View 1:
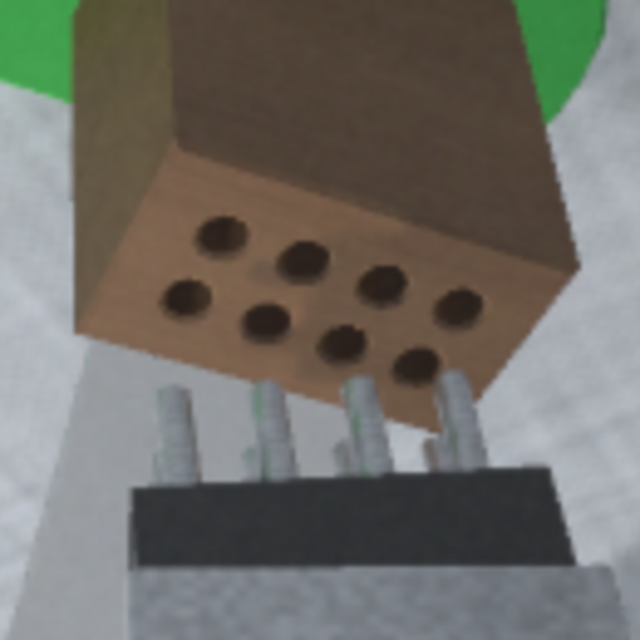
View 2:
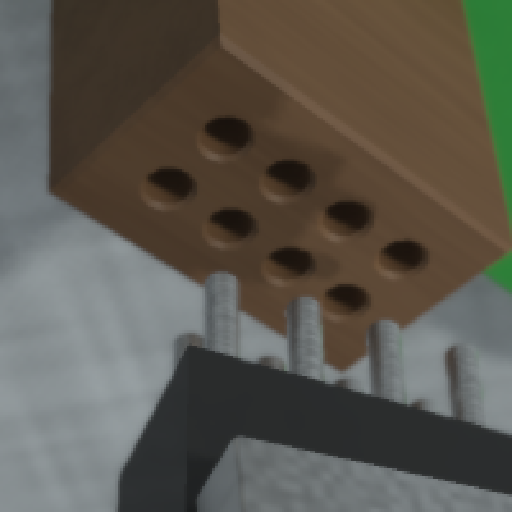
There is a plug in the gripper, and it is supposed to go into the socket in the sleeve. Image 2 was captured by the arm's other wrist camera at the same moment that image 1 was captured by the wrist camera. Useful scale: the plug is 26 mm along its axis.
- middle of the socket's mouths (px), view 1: [325, 305]
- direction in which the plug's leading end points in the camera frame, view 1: [-0.10, -0.79, 0.60]

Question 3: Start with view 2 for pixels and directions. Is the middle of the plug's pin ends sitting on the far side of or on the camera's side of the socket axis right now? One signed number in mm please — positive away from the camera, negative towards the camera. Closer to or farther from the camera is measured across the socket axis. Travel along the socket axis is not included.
1.2
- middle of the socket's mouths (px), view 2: [287, 225]
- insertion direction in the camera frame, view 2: [-0.04, -0.78, 0.62]

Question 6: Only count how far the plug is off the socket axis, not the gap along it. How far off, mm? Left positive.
-1.5 mm
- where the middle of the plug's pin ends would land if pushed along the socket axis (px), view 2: [312, 236]
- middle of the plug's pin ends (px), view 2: [325, 349]
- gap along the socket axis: 9.6 mm
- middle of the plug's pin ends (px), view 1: [308, 422]

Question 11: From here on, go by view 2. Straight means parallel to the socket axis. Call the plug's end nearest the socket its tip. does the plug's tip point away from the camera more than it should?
yes
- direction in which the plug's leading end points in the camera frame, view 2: [0.00, -0.76, 0.65]
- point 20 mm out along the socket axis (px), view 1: [358, 572]

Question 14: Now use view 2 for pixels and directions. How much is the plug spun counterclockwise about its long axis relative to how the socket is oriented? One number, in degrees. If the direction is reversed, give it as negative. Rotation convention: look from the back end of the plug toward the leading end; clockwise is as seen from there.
21

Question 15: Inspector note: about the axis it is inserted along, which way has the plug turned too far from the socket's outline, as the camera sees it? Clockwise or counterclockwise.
counterclockwise
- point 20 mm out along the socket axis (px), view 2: [313, 476]
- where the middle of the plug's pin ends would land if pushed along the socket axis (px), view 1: [294, 301]
